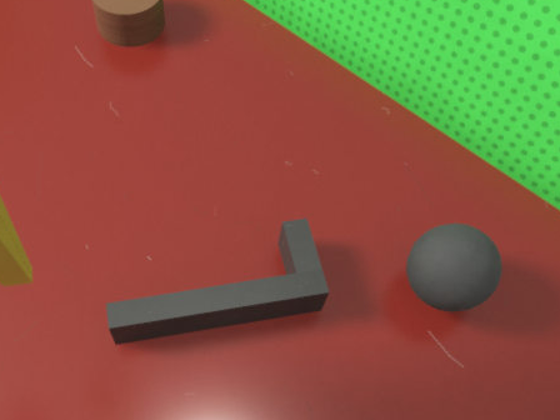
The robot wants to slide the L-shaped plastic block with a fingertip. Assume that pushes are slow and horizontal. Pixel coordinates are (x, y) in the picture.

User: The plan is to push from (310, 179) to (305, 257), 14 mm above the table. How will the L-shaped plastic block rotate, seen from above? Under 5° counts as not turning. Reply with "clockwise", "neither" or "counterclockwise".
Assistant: clockwise

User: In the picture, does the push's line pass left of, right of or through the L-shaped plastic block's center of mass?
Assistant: Right of it
